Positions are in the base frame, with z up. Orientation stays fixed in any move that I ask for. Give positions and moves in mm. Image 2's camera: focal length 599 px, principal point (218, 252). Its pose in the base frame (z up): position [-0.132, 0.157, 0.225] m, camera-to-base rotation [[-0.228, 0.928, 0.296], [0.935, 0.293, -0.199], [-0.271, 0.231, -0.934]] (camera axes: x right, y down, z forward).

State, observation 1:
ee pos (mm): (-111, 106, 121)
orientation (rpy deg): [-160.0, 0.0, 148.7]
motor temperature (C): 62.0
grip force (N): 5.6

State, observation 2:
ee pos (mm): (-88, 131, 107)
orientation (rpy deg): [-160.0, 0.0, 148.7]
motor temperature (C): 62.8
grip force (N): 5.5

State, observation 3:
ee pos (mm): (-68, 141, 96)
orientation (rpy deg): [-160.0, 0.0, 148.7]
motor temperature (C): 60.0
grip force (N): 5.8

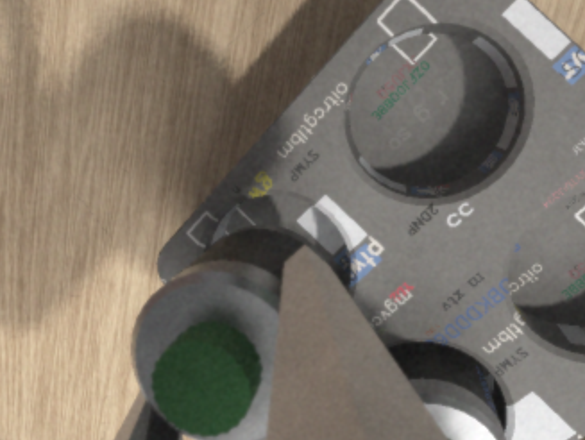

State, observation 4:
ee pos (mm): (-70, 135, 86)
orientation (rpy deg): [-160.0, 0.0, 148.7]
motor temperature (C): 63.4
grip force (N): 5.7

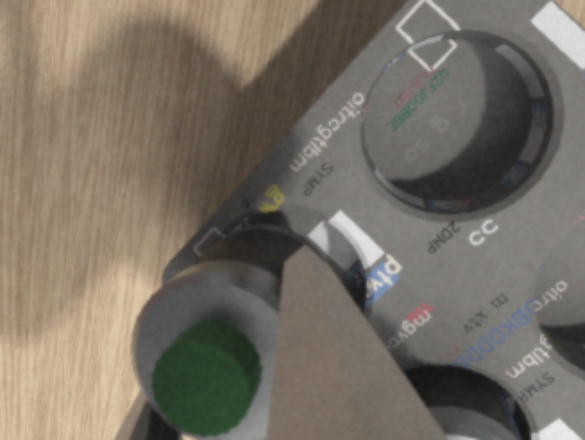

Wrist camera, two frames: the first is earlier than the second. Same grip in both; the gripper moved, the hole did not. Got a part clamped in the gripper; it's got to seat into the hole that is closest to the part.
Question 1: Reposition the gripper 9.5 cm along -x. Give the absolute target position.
(-165, 135, 86)

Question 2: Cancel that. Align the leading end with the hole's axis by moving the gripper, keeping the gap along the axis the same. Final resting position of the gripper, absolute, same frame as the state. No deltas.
(-72, 140, 86)
